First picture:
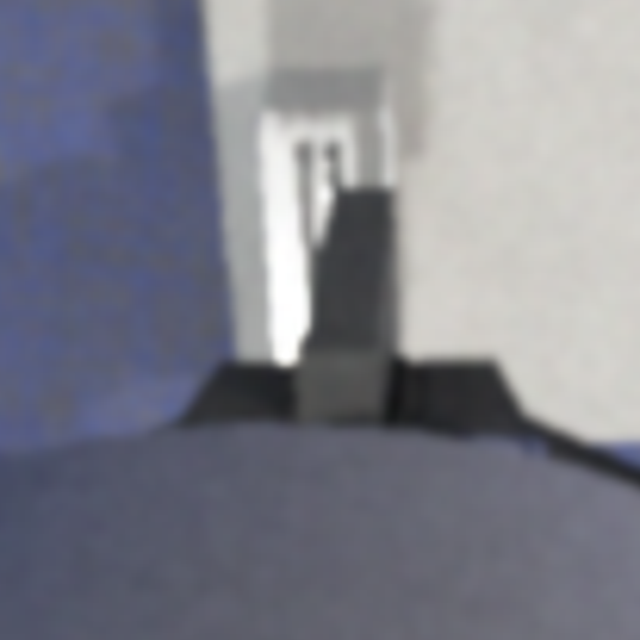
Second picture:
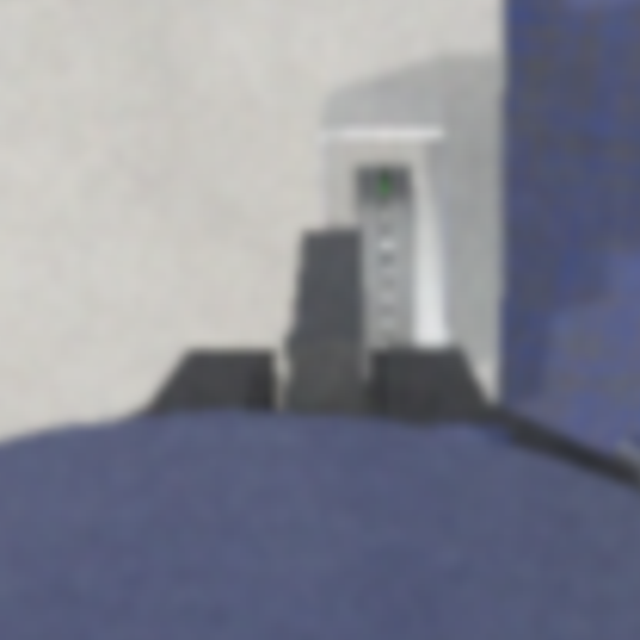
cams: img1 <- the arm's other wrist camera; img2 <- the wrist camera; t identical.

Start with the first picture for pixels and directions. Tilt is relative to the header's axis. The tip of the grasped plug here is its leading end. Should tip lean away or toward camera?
away

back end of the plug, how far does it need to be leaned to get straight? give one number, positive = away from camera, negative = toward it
-5°

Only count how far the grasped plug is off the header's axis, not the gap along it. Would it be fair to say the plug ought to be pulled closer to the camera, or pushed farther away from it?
pushed

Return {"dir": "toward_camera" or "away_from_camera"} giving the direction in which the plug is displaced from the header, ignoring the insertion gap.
{"dir": "toward_camera"}

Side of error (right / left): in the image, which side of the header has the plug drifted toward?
Right

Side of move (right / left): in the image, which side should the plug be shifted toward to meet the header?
Left
